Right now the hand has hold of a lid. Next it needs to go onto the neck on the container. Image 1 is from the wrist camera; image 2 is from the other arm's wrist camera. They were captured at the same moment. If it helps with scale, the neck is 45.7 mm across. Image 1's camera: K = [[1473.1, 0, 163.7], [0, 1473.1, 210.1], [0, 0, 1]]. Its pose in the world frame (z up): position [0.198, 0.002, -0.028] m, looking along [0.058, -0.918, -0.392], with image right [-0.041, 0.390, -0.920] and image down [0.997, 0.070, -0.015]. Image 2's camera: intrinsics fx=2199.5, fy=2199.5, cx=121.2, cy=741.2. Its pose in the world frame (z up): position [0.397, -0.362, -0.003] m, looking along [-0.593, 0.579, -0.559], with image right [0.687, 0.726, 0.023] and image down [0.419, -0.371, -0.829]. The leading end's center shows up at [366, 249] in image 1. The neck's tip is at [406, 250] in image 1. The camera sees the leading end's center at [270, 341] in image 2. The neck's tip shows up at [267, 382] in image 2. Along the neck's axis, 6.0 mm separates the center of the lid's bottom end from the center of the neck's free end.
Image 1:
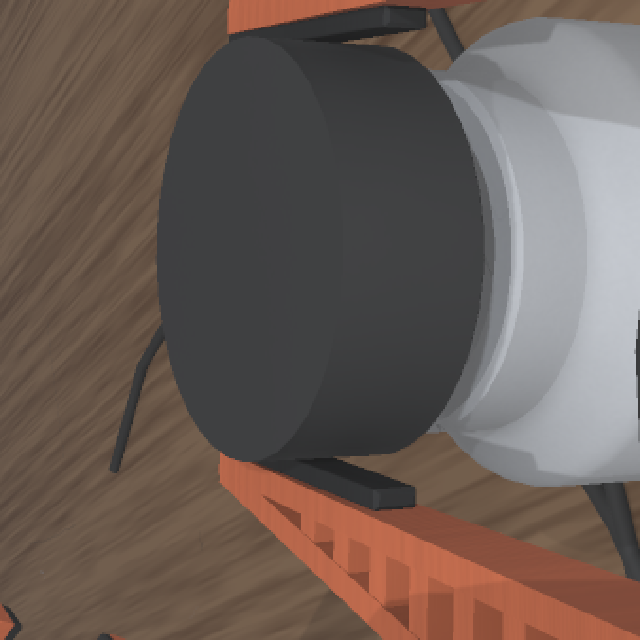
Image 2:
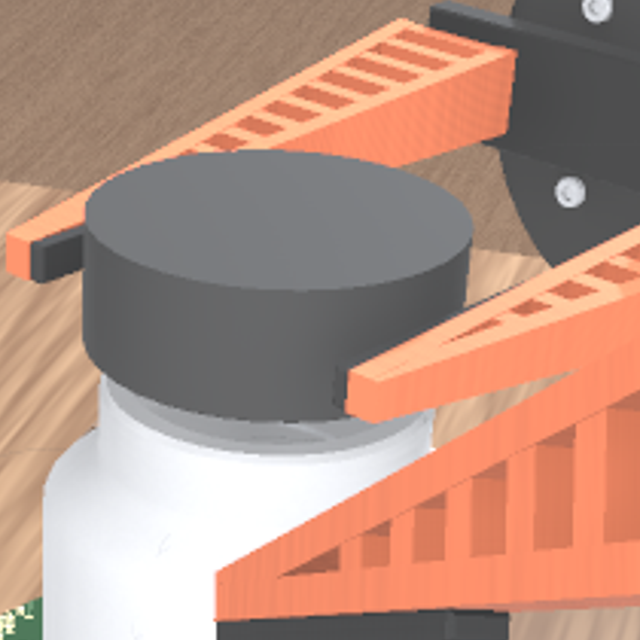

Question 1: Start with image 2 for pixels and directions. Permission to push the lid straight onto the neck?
Yes. It's lined up and straight, so guide it straight on.
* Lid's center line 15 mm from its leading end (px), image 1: [257, 248]
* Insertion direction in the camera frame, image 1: [0.92, 0.01, 0.39]
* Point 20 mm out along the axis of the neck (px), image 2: [276, 242]
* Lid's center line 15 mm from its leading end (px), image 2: [276, 234]
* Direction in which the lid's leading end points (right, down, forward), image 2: [-0.02, 0.83, 0.56]
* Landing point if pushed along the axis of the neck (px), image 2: [267, 382]
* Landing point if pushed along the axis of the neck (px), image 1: [406, 249]
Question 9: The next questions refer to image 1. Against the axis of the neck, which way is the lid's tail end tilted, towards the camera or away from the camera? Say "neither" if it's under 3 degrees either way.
neither
